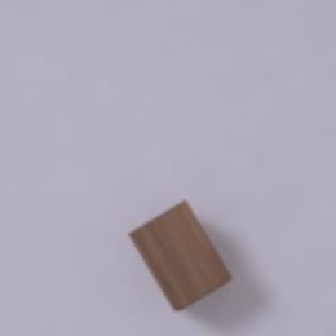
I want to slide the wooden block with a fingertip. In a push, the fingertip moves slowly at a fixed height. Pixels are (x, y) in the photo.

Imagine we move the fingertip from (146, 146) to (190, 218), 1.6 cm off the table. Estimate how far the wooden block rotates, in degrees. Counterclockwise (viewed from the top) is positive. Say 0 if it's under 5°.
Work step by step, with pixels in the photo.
In the photo, it goes mostly down.
The center of mass is at (182, 259).
The push's line passes right of the center of mass.
Pushing down, right of the center of mass, turns it clockwise.
Answer: -28
